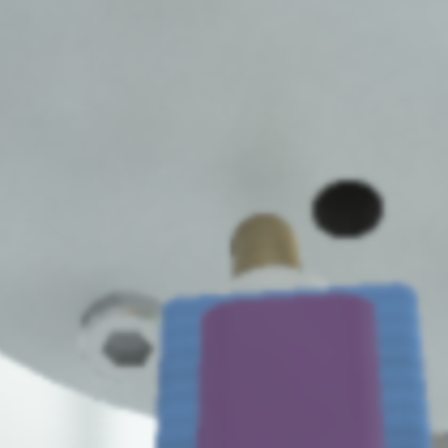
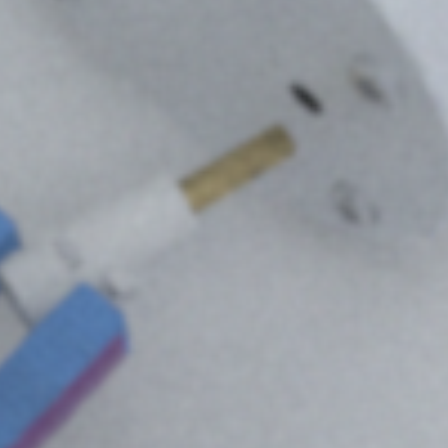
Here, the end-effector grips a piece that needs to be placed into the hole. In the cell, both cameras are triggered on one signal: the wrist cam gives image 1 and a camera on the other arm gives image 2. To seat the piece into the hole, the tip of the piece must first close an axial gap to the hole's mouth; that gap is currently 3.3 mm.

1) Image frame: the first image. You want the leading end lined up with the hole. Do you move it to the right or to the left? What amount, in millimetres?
6 mm right
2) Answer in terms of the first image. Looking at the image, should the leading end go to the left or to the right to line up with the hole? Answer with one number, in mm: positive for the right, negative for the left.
6
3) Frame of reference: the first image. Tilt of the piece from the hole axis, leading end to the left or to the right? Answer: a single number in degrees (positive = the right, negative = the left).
-3
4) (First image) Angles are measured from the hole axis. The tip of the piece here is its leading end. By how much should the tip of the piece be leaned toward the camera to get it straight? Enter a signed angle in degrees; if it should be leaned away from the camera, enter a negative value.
15°
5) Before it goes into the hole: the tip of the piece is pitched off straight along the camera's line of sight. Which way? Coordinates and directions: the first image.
Away from the lens
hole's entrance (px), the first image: (347, 209)
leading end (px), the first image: (263, 242)
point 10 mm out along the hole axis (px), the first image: (352, 302)
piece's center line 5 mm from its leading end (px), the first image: (267, 271)
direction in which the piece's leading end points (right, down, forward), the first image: [-0.04, -0.47, 0.88]
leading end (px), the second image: (285, 139)
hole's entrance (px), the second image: (306, 99)
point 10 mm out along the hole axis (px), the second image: (250, 159)
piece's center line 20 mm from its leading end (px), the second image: (142, 224)
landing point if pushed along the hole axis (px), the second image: (303, 120)
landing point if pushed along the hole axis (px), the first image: (263, 213)
